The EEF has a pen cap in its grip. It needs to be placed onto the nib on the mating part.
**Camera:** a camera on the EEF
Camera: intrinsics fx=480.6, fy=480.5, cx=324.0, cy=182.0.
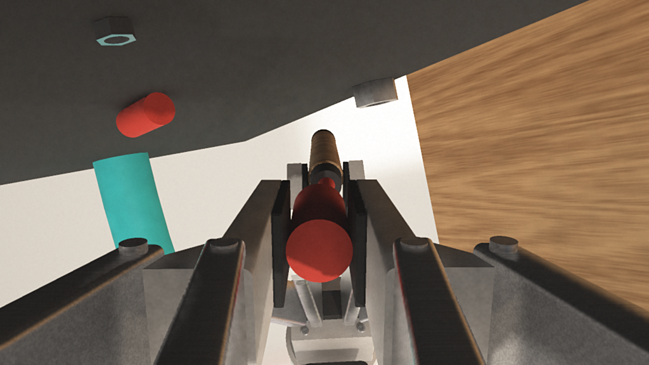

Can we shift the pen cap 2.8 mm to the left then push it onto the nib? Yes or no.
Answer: No. That move goes the wrong way. Shift the pen cap 2.8 mm to the right. Then slide it straight on.
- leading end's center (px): (319, 208)
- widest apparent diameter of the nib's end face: 11 px
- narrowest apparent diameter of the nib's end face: 10 px
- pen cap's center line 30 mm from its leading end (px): (319, 240)
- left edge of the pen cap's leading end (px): (293, 208)
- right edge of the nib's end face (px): (332, 190)
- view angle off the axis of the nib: 14°
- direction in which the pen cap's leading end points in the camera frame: [-0.01, -0.23, 0.97]
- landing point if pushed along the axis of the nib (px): (319, 191)
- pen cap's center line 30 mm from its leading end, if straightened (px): (319, 240)
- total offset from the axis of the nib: 2.8 mm
